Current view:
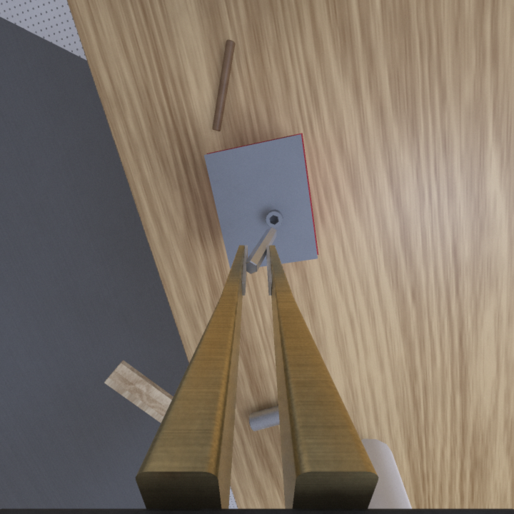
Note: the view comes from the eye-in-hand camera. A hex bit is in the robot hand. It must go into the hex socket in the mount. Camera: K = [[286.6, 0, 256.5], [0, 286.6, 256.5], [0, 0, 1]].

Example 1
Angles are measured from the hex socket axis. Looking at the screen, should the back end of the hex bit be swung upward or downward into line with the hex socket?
upward

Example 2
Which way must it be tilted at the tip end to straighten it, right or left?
left

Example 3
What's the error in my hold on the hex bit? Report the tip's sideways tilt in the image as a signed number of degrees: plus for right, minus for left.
8.5°

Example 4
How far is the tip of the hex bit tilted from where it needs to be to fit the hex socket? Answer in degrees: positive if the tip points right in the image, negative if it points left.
+8.5°

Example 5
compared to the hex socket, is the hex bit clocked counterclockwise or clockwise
clockwise

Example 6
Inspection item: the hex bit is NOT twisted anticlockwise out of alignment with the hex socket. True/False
True

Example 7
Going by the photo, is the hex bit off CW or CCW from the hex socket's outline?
It's off 11.3° CW.
